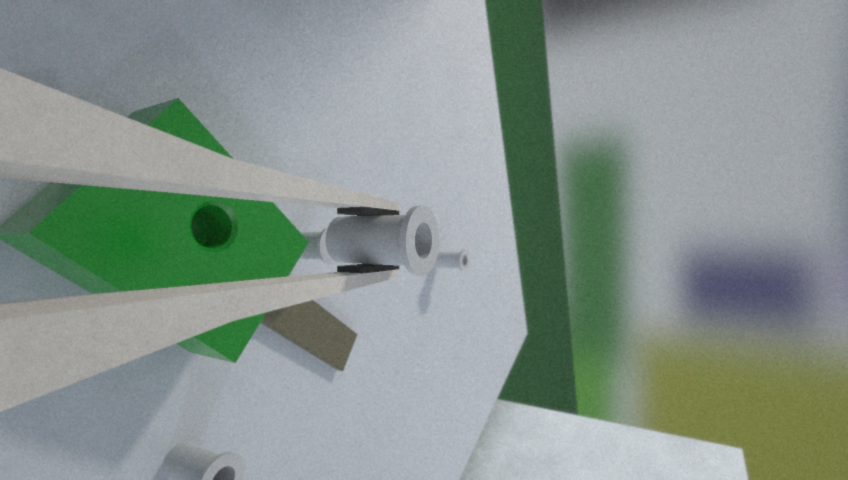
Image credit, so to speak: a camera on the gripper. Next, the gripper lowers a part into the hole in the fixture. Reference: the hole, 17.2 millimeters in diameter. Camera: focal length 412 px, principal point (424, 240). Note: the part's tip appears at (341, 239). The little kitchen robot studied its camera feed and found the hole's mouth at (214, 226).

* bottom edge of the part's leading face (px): (341, 262)
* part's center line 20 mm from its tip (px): (392, 240)
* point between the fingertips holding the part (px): (387, 239)
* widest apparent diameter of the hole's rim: 44 px
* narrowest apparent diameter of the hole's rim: 41 px
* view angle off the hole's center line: 33°
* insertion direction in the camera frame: [-0.87, 0.00, 0.50]
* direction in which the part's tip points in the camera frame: [-0.88, -0.01, 0.47]
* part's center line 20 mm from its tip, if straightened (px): (391, 239)
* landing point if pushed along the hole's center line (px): (223, 239)
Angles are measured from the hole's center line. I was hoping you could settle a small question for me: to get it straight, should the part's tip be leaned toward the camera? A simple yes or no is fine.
No
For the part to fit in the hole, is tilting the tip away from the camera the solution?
Yes
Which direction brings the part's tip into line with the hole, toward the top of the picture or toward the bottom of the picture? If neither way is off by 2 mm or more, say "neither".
up
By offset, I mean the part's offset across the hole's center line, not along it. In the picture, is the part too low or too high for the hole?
It's too low in the picture.
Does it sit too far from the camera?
Yes.
